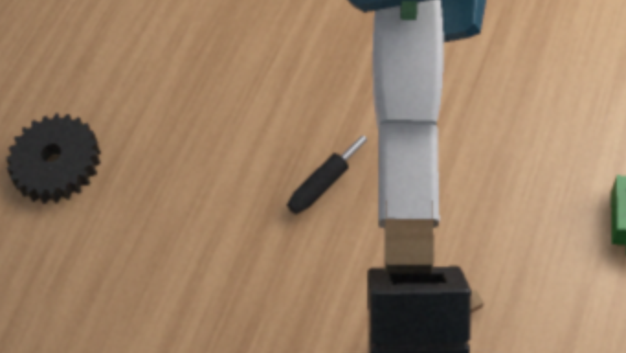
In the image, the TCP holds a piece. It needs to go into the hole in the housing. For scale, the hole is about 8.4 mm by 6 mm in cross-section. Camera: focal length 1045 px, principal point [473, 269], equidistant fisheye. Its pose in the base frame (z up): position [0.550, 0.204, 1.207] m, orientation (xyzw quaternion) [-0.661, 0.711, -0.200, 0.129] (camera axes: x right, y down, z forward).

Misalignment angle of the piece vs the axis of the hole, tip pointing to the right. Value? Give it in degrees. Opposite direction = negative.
1
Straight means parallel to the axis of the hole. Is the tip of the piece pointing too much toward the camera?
Yes
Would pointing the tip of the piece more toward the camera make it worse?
Yes
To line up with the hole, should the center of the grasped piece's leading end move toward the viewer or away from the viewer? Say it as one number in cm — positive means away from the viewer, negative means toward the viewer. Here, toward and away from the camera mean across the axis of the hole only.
0.01
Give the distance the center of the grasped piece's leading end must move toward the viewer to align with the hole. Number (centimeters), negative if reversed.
-0.01
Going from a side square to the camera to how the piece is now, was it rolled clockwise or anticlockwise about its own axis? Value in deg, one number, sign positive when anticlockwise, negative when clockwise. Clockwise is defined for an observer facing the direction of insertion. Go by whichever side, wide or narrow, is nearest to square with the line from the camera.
3
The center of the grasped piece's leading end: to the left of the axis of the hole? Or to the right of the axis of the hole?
Left
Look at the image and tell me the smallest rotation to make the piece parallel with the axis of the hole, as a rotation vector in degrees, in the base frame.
[-2, -33, 0]
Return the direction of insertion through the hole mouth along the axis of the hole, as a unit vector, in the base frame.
[-0.72, 0.03, -0.69]
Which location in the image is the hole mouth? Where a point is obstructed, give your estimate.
[417, 277]
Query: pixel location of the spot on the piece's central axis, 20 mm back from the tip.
[407, 149]
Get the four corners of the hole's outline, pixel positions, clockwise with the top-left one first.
[389, 272], [442, 271], [446, 283], [392, 284]
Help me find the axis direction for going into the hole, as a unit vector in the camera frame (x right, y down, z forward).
[-0.02, 0.96, 0.29]
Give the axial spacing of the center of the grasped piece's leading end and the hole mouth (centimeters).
0.15 cm
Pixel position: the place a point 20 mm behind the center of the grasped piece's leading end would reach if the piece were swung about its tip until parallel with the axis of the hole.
[409, 141]
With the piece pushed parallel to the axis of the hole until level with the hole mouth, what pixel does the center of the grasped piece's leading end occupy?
[409, 278]
